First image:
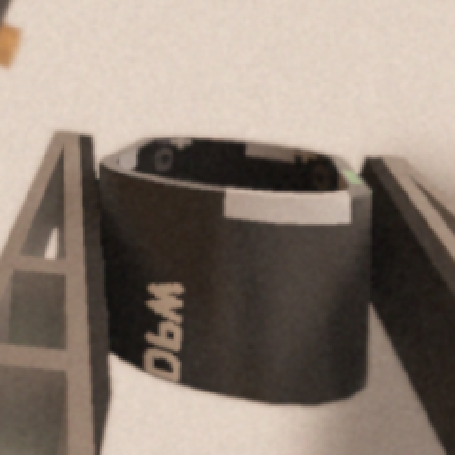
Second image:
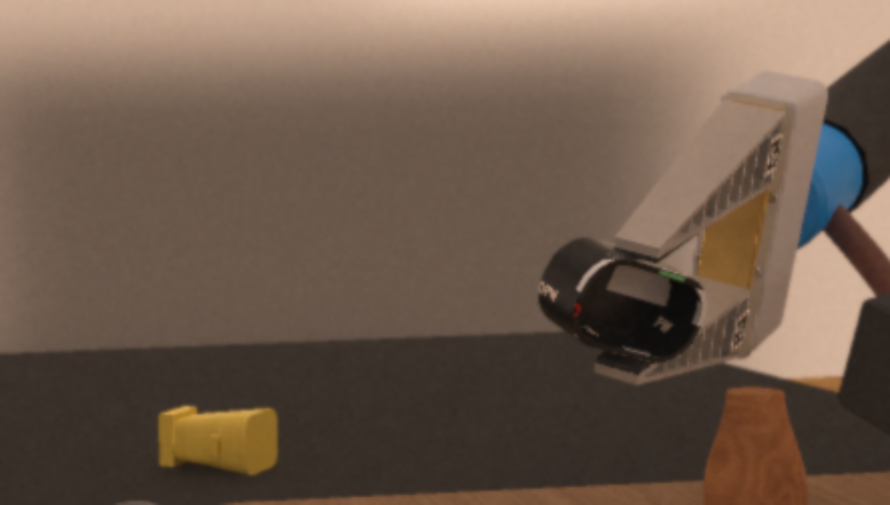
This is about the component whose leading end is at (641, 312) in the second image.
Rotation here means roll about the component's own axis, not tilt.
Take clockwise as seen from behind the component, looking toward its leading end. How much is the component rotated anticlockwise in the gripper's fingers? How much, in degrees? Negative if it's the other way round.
20
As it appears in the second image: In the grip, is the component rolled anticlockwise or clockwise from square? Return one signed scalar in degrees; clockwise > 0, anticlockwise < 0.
20
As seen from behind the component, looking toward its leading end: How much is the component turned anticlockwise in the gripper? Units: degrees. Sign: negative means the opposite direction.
20
